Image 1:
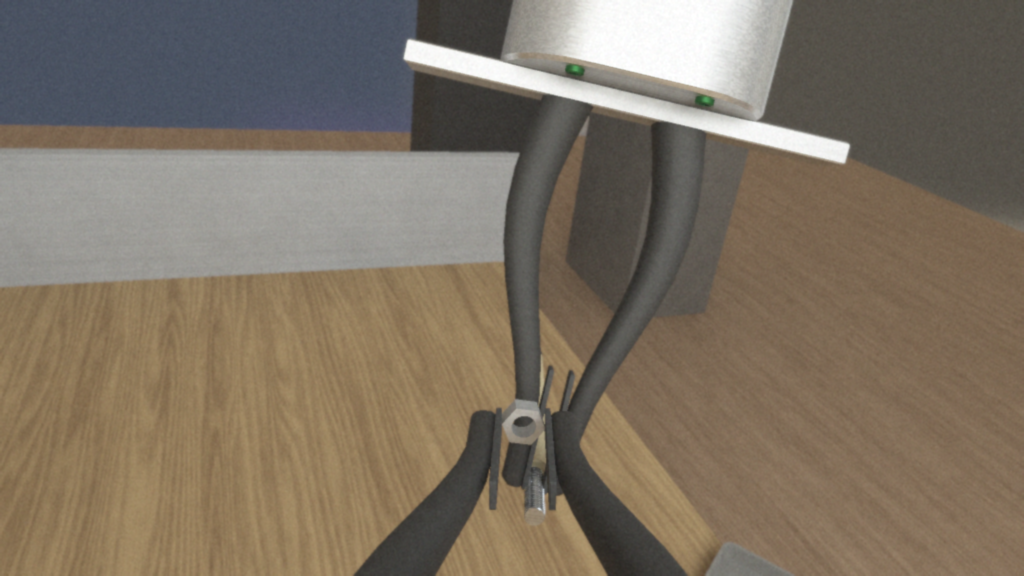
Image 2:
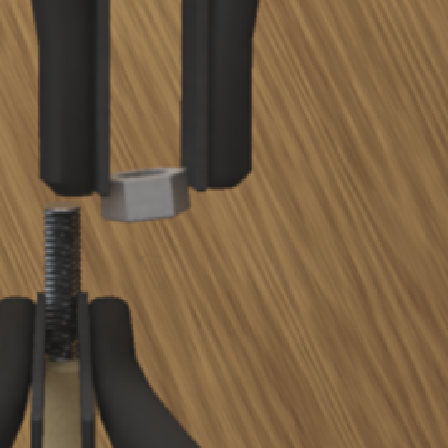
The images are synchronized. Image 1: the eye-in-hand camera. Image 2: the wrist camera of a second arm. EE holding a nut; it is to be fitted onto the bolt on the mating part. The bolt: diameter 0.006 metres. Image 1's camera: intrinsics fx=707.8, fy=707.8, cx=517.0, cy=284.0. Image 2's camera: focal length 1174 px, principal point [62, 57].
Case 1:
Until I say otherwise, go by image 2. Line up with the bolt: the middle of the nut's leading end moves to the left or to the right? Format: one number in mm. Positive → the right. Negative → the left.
-11.5
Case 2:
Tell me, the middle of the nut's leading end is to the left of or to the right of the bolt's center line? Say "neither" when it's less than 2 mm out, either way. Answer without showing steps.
right
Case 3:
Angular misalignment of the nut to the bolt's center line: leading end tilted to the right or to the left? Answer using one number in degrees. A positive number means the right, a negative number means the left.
6.1
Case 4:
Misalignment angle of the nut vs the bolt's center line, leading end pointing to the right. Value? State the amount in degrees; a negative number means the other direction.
6.1
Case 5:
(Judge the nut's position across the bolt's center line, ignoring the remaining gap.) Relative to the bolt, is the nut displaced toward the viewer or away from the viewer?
Toward the viewer
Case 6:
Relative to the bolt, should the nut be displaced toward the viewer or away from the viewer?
Away from the viewer
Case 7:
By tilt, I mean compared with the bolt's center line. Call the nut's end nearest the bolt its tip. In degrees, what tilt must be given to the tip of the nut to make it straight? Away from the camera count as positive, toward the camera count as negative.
+3.8°
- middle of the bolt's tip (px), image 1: [534, 516]
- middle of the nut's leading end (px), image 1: [522, 416]
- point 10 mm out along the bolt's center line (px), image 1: [534, 538]
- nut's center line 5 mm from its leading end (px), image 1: [523, 426]
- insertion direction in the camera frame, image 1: [0.01, -0.24, 0.97]
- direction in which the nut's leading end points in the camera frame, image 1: [-0.07, -0.33, 0.94]
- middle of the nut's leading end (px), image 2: [146, 214]
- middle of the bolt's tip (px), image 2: [61, 205]
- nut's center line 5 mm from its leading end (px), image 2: [142, 174]
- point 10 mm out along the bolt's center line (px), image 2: [61, 139]
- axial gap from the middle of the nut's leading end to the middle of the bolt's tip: 5.5 mm
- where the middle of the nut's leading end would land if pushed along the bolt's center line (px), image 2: [146, 258]
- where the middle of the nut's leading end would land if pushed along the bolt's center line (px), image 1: [522, 407]
